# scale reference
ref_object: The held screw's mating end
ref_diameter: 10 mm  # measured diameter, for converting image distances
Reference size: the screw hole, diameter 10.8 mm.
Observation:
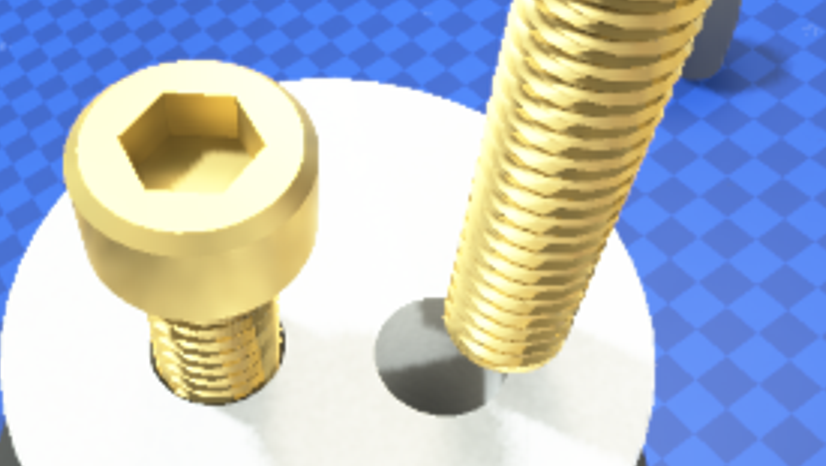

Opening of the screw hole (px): (441, 354)
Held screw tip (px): (505, 320)
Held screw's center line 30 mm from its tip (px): (597, 33)
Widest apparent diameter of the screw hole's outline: 135 px
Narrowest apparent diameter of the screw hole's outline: 117 px
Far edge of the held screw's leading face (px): (517, 271)
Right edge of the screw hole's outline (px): (507, 372)
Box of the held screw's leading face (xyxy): [443, 268, 566, 375]
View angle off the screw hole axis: 29.8°
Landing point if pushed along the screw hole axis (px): (497, 345)
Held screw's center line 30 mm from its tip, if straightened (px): (592, 36)
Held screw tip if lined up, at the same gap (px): (447, 329)
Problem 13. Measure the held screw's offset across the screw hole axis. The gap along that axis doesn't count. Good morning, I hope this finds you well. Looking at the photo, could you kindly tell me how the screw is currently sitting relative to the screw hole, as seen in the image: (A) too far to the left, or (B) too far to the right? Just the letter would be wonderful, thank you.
B
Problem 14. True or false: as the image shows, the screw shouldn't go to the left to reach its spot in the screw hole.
False
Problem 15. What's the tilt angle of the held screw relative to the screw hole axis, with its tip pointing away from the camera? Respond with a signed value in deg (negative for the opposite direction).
-0.6
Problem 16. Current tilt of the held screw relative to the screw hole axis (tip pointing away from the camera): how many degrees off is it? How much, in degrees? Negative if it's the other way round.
-0.6
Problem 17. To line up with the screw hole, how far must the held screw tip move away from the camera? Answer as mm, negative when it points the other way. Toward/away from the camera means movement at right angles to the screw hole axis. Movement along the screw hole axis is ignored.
-2.2
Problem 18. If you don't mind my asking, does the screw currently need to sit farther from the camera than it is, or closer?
closer
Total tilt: 0.8°
